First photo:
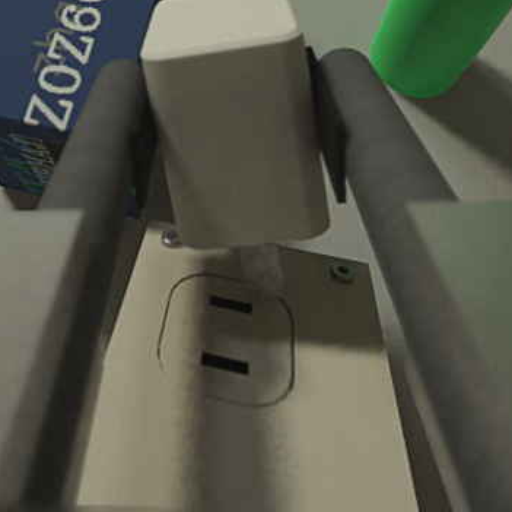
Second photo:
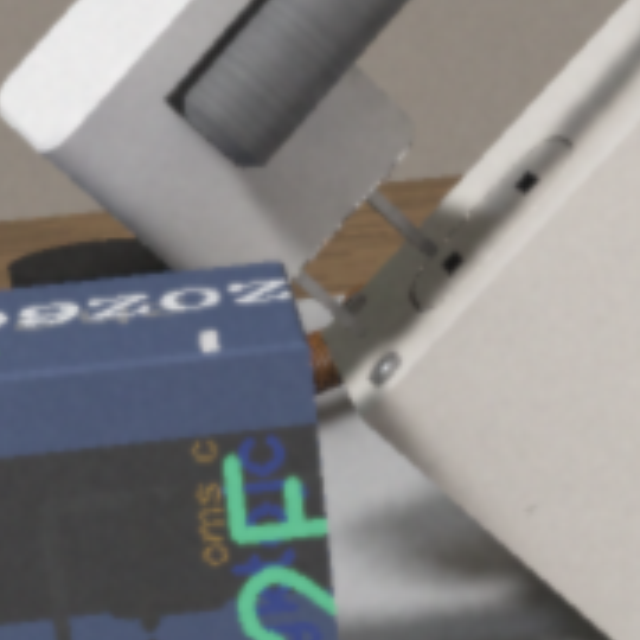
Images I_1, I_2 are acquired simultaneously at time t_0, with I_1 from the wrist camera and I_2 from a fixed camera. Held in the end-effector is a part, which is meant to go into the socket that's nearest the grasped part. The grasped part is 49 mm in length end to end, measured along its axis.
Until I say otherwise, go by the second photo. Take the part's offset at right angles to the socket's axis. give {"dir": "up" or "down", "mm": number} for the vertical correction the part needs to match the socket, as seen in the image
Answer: {"dir": "up", "mm": 13}
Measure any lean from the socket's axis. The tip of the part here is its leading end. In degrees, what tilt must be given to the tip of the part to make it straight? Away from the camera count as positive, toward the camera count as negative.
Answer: -16.2°
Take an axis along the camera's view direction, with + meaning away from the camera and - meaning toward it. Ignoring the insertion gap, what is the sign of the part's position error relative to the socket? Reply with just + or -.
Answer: +
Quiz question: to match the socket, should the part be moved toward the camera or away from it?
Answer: Toward it
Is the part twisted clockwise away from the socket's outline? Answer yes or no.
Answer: No
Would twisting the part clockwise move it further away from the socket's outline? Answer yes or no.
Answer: No
